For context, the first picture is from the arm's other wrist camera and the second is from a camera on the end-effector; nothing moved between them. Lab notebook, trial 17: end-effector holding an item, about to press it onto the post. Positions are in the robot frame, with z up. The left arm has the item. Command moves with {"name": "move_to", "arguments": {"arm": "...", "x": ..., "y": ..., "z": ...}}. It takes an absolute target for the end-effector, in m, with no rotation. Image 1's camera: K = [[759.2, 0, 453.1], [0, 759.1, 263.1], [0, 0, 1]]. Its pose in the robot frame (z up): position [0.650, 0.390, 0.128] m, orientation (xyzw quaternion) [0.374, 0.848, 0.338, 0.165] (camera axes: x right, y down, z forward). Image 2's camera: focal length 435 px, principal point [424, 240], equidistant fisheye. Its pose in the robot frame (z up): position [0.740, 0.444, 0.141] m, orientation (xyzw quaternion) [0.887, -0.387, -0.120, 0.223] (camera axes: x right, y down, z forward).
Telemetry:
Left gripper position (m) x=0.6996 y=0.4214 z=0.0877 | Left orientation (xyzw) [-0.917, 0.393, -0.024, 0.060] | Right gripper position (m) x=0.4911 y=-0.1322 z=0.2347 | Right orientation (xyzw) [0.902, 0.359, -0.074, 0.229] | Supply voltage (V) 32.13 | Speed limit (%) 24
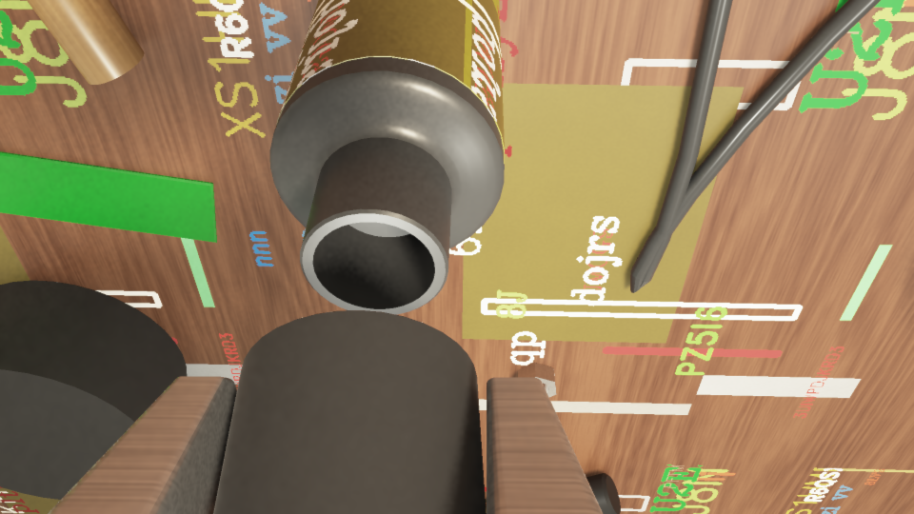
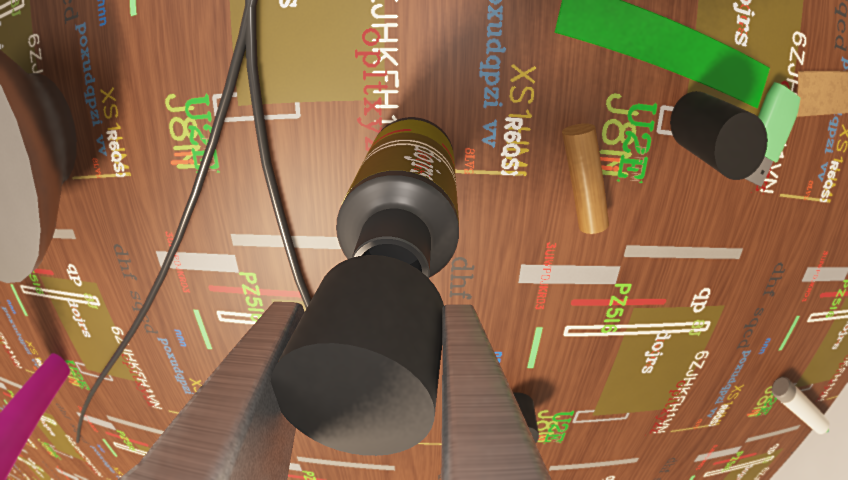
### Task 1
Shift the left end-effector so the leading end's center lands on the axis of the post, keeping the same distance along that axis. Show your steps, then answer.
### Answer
Now at x=0.6996 y=0.4214 z=0.0877
Move by x=-0.0010 y=-0.0010 z=0.0000
x: 0.6996 - 0.0010 = 0.6986
y: 0.4214 - 0.0010 = 0.4204
z: 0.0877 + 0.0000 = 0.0877
So: {"name": "move_to", "arguments": {"arm": "left", "x": 0.6986, "y": 0.4204, "z": 0.0877}}
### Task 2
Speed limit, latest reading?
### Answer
24%
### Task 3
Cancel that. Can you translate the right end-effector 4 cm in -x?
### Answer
{"name": "move_to", "arguments": {"arm": "right", "x": 0.4511, "y": -0.1322, "z": 0.2347}}
